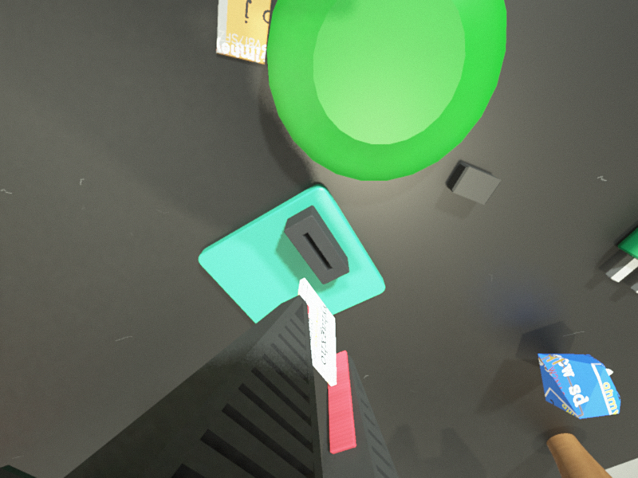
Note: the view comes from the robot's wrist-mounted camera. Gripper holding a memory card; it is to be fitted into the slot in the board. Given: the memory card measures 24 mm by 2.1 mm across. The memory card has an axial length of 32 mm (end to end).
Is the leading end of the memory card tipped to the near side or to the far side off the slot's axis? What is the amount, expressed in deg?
1° to the far side
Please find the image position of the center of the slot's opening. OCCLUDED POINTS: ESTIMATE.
(318, 252)
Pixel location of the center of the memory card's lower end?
(318, 299)
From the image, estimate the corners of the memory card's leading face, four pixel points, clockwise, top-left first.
(300, 280), (304, 277), (334, 318), (330, 320)
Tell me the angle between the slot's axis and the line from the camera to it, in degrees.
31
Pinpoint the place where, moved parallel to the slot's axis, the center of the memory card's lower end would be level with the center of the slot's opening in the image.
(318, 255)
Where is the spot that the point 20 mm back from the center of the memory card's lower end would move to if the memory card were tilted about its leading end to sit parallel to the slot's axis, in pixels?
(317, 336)
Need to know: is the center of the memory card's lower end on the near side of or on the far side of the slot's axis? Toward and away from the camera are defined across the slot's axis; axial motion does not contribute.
far side
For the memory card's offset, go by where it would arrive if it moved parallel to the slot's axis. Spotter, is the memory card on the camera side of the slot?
No
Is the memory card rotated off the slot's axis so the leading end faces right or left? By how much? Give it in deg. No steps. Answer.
1° right
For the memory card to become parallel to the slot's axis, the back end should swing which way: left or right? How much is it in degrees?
1° right
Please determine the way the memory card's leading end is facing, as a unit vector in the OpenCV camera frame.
[0.03, -0.45, 0.89]
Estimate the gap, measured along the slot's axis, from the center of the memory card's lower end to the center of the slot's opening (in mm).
35
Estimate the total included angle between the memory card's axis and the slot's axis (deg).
2
